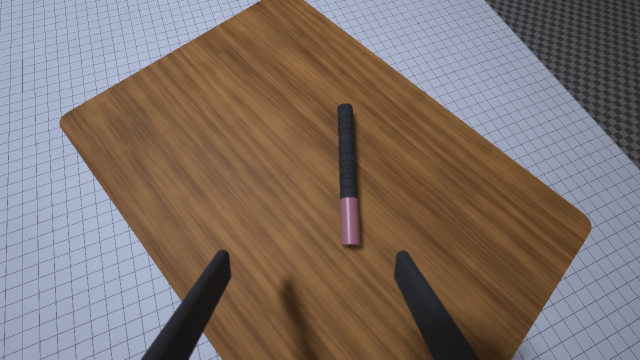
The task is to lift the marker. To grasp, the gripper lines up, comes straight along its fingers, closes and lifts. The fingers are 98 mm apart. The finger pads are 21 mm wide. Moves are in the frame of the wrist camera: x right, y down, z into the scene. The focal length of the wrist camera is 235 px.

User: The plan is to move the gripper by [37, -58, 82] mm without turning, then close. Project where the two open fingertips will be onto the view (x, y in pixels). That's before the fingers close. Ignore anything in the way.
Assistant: [303, 171] and [406, 172]

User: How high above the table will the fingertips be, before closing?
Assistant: 9 mm

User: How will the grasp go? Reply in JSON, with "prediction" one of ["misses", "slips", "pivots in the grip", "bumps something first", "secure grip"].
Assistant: {"prediction": "secure grip"}
